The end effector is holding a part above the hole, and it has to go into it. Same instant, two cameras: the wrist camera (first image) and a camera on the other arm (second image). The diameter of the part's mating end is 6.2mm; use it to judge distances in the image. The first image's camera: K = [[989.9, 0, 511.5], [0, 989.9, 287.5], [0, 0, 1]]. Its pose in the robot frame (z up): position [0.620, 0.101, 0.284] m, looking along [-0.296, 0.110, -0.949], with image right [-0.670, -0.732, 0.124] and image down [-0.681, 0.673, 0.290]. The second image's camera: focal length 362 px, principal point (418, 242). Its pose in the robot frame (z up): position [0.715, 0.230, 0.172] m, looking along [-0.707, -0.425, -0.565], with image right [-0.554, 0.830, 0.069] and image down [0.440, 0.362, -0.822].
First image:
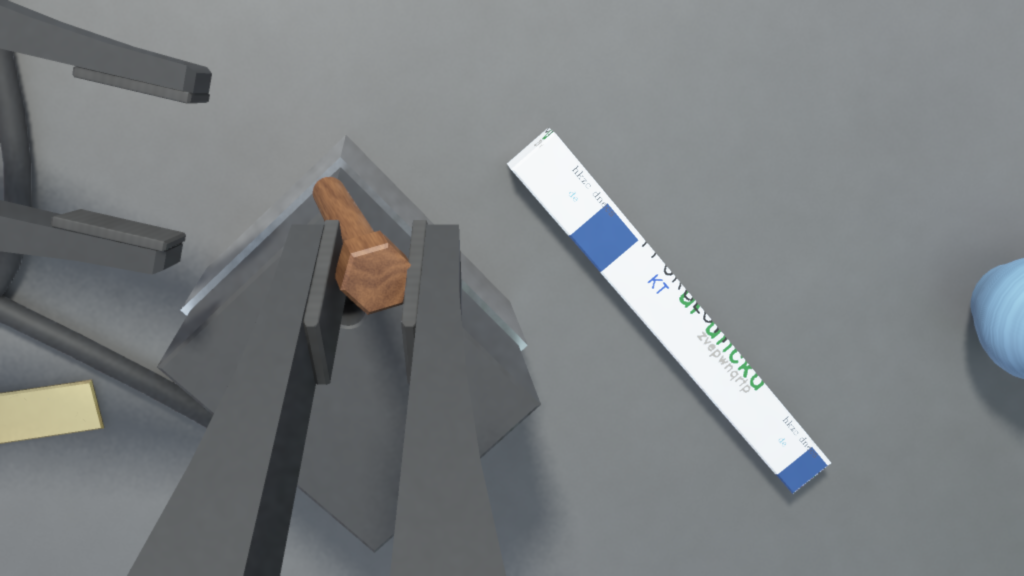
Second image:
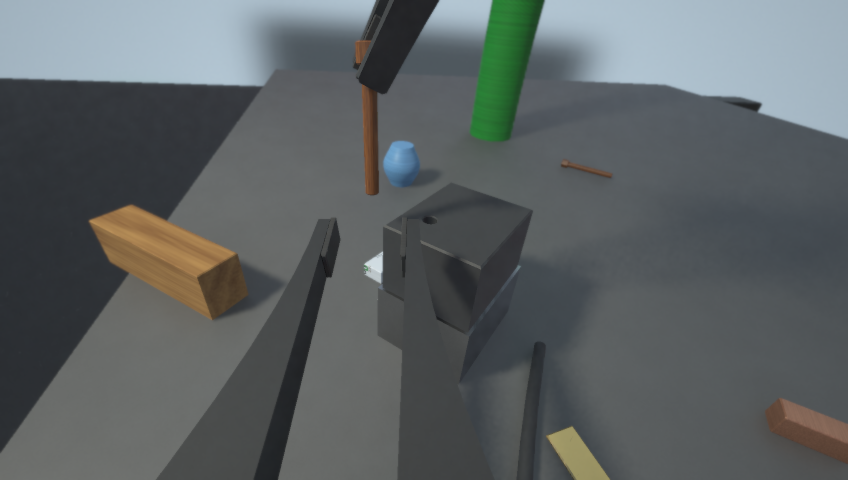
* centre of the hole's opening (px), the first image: (348, 310)
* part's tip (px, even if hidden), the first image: (328, 192)
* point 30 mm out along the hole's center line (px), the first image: (342, 360)
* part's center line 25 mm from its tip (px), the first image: (345, 221)
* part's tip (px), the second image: (372, 193)
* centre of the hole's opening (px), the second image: (429, 219)
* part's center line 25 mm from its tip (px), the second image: (370, 137)
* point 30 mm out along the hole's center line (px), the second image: (435, 163)
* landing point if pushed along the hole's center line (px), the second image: (372, 225)
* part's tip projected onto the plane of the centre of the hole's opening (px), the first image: (333, 175)
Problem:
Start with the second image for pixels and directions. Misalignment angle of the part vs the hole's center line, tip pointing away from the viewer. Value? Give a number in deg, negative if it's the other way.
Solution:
-9
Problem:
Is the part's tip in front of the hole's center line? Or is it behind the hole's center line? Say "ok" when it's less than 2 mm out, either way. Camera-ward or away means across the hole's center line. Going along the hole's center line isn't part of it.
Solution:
in front
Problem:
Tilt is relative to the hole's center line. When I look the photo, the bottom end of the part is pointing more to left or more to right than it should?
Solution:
right
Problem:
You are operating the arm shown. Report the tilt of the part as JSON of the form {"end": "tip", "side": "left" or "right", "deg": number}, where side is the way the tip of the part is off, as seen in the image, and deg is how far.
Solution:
{"end": "tip", "side": "right", "deg": 2}
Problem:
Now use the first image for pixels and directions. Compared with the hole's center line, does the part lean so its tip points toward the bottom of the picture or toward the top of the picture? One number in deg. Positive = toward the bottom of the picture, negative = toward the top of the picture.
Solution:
0
